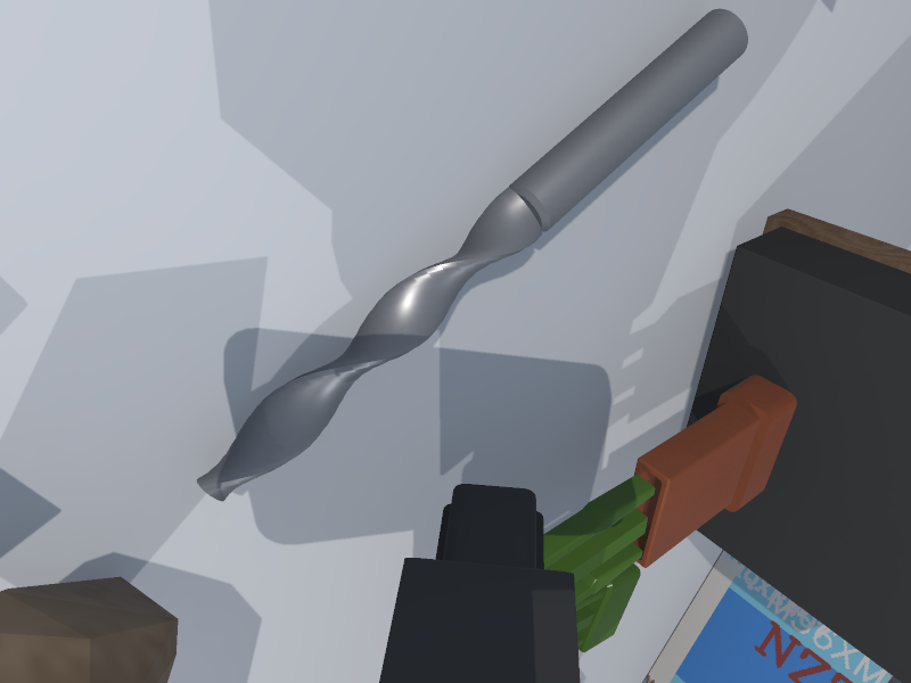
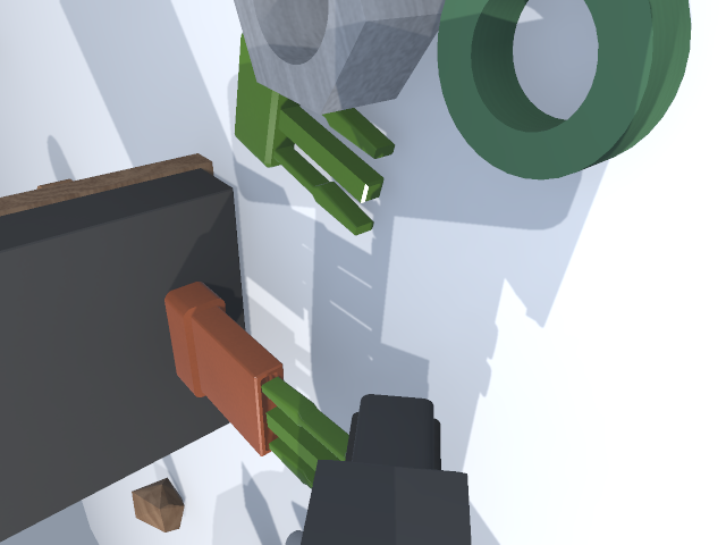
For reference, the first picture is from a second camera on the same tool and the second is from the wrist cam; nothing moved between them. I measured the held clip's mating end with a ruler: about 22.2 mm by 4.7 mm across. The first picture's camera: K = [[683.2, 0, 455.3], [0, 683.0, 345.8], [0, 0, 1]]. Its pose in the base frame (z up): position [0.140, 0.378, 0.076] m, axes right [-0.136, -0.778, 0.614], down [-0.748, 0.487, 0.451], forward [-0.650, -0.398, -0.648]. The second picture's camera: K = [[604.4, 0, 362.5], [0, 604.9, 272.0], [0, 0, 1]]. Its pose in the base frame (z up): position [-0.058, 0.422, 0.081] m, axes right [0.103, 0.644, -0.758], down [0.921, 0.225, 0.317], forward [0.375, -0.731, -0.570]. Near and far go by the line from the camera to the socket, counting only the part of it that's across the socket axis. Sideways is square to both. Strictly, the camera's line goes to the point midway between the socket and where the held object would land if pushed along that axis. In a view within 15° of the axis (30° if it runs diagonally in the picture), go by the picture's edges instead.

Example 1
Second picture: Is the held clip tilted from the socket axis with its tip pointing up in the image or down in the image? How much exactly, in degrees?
2° down

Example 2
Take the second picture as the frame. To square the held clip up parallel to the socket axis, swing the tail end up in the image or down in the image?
Down

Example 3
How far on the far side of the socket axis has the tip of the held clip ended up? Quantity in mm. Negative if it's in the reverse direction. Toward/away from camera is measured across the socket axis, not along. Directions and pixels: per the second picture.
0

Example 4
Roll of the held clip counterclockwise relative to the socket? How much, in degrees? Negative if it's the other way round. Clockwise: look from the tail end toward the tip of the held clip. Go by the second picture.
+1
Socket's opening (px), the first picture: (641,515)
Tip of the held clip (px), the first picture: (638,517)
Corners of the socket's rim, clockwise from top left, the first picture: (640,466), (662,481), (641,562), (621,546)
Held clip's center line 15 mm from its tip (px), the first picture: (584,554)
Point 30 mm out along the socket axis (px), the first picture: (529,594)
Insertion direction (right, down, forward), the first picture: [0.79, -0.32, 0.52]
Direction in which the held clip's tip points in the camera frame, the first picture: [0.80, -0.35, 0.48]
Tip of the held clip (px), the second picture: (274,413)
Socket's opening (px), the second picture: (272,412)
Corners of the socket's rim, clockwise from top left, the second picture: (260,379), (279,370), (283,442), (265,452)
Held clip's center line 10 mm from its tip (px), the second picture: (300,437)
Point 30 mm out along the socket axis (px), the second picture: (355,495)
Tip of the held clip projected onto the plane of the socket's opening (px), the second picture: (272,412)
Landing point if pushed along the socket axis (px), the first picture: (640,515)
